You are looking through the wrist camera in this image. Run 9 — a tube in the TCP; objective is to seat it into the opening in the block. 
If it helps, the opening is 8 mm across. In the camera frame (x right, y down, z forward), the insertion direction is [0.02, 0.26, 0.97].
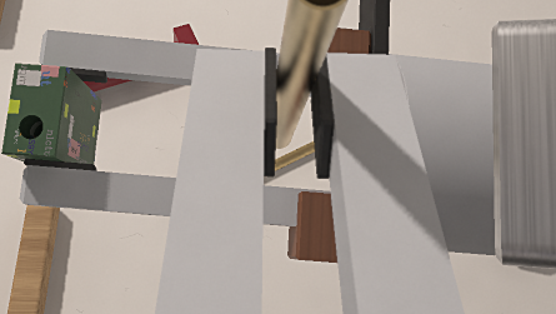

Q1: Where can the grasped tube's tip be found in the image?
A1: (279, 136)

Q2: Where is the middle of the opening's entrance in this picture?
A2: (31, 127)

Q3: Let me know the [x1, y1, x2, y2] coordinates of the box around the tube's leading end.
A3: [266, 123, 291, 148]

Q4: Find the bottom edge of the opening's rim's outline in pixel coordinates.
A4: (30, 139)

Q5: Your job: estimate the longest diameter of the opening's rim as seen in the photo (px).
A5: 25 px

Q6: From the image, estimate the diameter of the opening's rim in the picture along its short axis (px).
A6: 23 px

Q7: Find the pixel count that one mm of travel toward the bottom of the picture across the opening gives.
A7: 3.1

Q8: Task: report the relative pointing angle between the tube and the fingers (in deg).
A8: 44°

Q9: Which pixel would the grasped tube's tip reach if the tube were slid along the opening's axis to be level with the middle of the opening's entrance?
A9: (275, 148)

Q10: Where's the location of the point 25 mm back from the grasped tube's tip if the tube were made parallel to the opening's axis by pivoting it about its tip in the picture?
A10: (283, 123)

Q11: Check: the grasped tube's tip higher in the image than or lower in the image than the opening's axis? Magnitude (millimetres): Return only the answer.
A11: Lower, 7.1 mm

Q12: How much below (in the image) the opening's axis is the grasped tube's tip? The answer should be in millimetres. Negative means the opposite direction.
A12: 7.1
